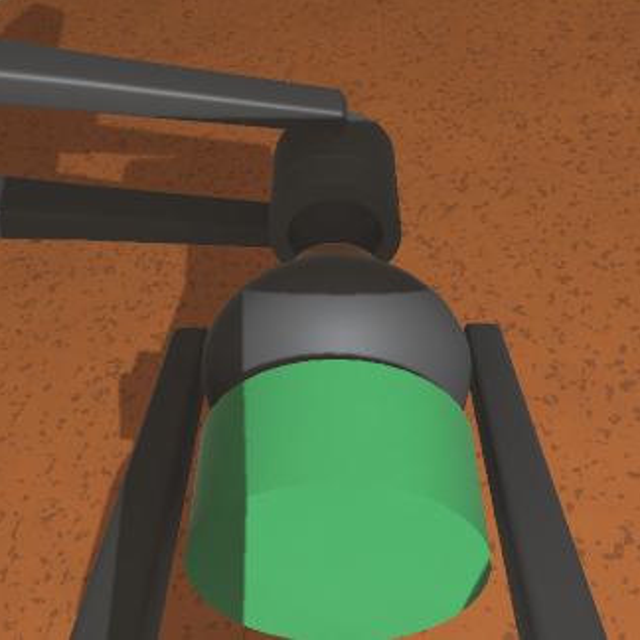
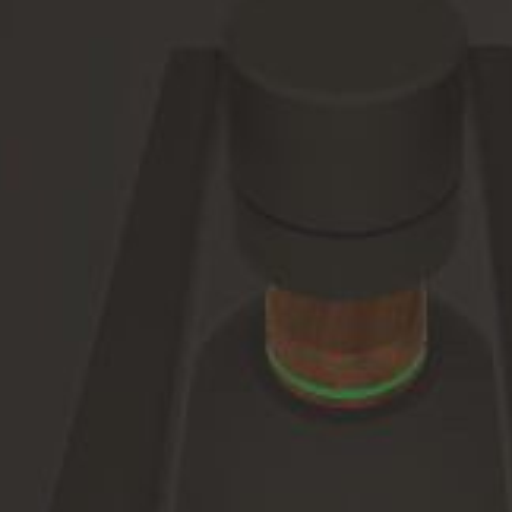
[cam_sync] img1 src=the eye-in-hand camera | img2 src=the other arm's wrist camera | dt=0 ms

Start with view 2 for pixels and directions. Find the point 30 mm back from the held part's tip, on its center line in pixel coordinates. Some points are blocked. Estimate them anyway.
[347, 487]

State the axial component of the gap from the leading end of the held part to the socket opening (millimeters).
11.5 mm

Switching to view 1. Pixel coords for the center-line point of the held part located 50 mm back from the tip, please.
[337, 528]

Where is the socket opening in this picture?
[334, 235]

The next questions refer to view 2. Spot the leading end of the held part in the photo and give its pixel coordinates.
[346, 295]

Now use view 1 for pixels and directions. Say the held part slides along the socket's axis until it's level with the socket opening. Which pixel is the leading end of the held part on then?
[335, 235]

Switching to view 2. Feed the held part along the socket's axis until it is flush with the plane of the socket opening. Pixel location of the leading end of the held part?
[345, 216]

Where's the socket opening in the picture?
[346, 216]

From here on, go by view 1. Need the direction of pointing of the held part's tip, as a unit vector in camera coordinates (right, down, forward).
[0.02, -0.58, 0.82]

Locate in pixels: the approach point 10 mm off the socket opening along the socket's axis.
[335, 271]

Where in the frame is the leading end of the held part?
[335, 277]
